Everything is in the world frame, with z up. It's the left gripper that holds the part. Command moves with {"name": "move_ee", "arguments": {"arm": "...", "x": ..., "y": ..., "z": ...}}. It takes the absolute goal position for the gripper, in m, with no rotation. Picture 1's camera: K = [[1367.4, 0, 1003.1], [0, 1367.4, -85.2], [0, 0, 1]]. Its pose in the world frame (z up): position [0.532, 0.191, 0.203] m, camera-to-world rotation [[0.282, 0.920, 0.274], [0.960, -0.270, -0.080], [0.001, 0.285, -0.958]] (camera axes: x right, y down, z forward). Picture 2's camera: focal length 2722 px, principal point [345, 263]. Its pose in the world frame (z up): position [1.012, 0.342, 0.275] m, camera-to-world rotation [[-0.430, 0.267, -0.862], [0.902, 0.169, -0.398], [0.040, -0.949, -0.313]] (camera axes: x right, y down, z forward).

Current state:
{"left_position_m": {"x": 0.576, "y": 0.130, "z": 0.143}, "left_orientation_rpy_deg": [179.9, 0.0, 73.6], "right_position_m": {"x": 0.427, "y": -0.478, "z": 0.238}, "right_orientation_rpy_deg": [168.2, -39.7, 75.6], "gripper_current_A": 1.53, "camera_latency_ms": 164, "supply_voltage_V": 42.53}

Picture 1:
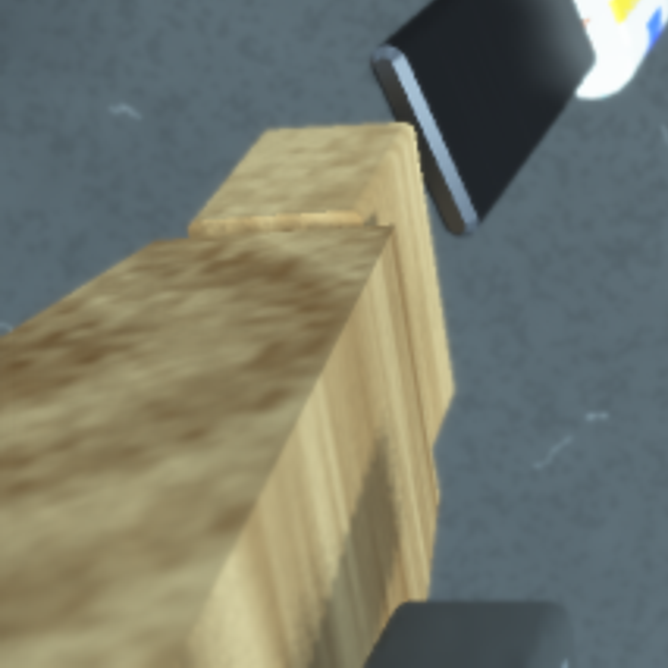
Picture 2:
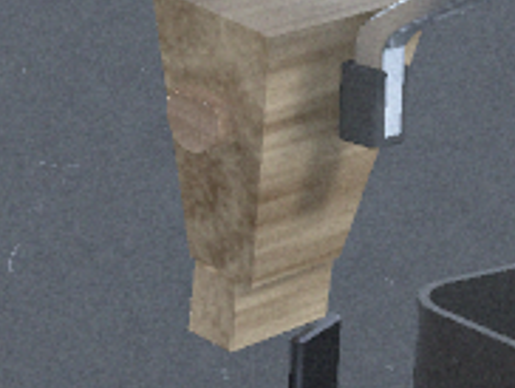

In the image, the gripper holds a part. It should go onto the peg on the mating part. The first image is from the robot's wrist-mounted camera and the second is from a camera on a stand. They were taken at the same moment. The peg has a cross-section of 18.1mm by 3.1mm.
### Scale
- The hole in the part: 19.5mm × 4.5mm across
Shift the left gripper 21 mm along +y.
{"name": "move_ee", "arguments": {"arm": "left", "x": 0.576, "y": 0.151, "z": 0.143}}
